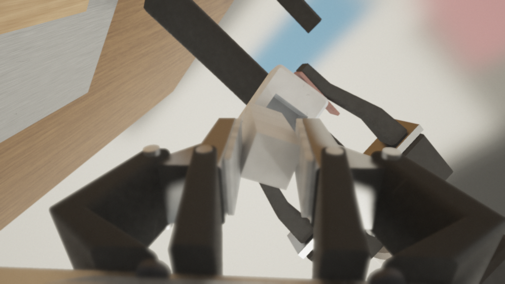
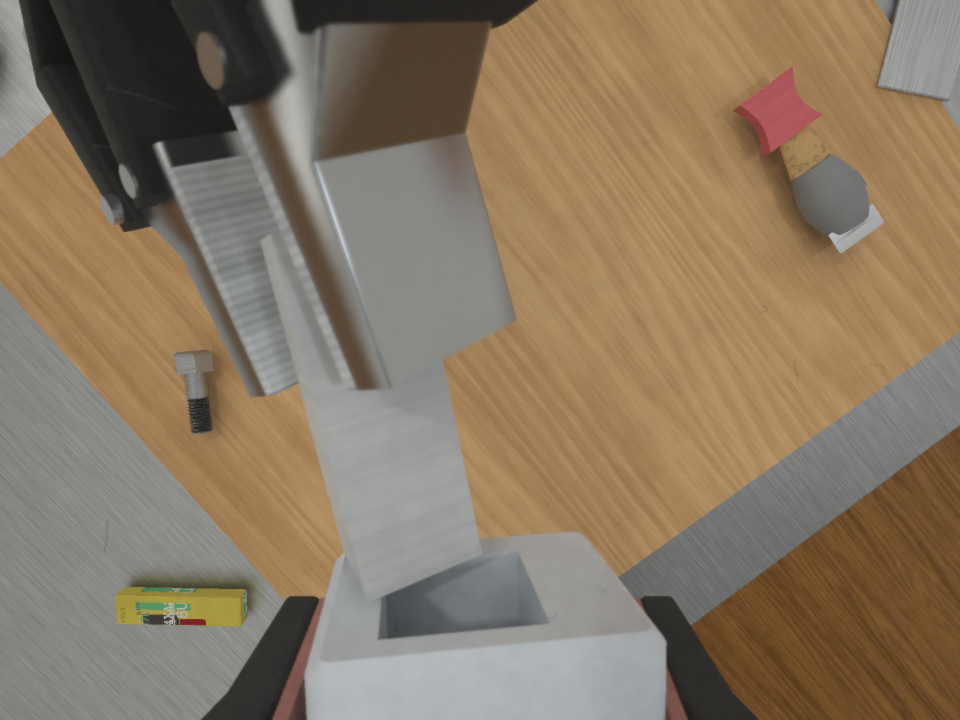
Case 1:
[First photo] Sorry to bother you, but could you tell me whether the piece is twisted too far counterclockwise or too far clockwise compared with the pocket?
Counterclockwise

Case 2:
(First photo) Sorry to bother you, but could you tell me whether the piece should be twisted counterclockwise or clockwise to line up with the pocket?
Clockwise

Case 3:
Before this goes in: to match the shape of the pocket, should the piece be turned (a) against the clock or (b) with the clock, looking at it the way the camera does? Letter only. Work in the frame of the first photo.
b

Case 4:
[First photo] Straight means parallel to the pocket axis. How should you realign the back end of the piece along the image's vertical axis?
Tilt it up

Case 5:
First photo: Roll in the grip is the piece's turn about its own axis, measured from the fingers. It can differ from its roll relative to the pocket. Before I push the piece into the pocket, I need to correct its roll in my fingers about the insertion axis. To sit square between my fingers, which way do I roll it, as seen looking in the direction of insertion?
Counterclockwise

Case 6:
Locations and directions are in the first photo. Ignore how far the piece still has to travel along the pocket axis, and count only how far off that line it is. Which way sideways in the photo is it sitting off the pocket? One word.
left

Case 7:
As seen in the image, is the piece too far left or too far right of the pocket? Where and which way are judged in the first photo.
Too far left
